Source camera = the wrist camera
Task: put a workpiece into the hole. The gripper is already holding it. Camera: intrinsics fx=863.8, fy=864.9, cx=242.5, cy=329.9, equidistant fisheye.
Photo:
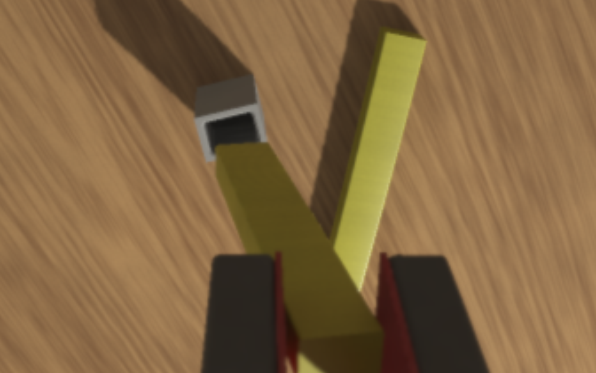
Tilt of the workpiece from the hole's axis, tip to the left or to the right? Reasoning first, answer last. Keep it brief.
Tip at [242, 160]
50 mm back along its center line: [287, 250]
If it were straight, that would be at [248, 258]
The difference has a component of 39.4 px to the right
At about 5.44 px/mm, that's 39.4 / 5.44 = 7.2 mm
Its back end leans asin(7.2 / 50) = 8° that way, so its tip points to the left
=> Left
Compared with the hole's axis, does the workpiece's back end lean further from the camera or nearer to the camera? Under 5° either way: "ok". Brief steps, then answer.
Tip at [242, 160]
50 mm back along its center line: [287, 250]
If it were straight, that would be at [248, 258]
The difference has a component of 5.9 px nearer to the camera
At about 4.84 px/mm, that's 5.9 / 4.84 = 1.2 mm
Its back end leans asin(1.2 / 50) = 1° that way, so its tip points further from the camera
=> ok
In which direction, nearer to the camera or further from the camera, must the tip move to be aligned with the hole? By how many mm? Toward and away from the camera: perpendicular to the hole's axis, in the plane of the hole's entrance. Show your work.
Tip at [242, 160], hole at [231, 133]
Gap along the axis ≈ 34.2 mm
Pushed straight in, it lands at [239, 115]
Its miss has a component of 17.2 px nearer to the camera
Scale that way ≈ 3.45 px/mm
Offset = 17.2 / 3.45 = 5.0 mm
=> 5.0 mm further
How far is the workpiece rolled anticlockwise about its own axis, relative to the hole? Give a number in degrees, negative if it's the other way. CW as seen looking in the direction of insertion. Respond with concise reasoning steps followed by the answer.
Across its tip, its midline runs from [215, 162] to [269, 158]
Matched to the hole, that would run from [216, 168] to [268, 153]
So it's rolled about 13° clockwise
=> -13
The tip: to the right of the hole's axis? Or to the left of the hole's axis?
Right
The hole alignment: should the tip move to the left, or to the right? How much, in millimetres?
2.5 mm left
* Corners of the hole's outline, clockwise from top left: [202, 123], [251, 111], [259, 142], [211, 154]
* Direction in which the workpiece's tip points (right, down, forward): [-0.17, -0.50, 0.85]
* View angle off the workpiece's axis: 21°
